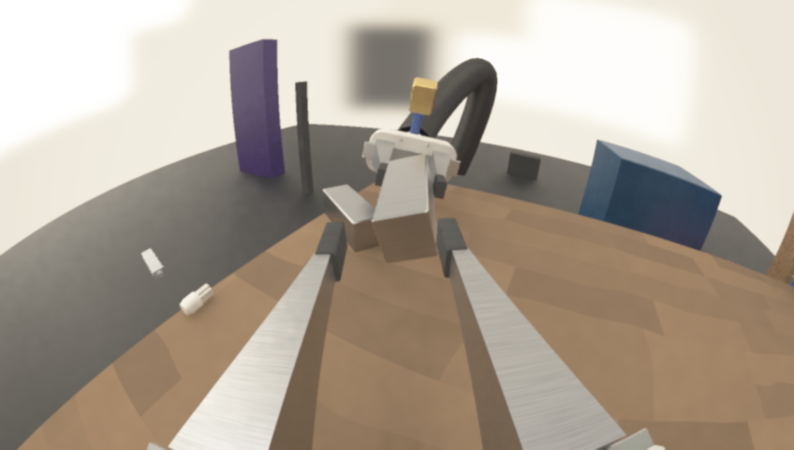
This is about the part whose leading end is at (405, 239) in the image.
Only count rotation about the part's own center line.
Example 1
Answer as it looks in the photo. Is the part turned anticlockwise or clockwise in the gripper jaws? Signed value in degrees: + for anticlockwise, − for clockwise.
25
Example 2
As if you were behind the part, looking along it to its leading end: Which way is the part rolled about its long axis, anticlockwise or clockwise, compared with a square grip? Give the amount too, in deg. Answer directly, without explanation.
25° clockwise
